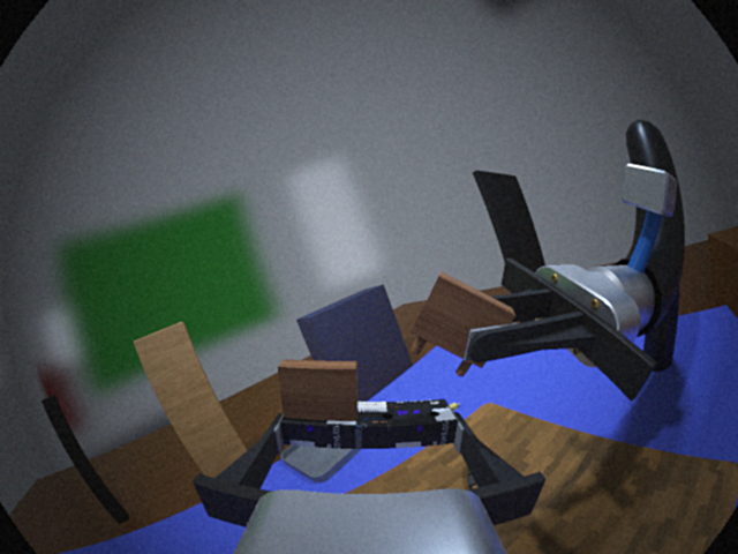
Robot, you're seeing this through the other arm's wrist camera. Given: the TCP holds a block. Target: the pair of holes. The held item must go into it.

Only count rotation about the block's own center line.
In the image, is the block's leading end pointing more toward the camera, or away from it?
Away
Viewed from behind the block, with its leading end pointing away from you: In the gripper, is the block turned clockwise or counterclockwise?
Clockwise
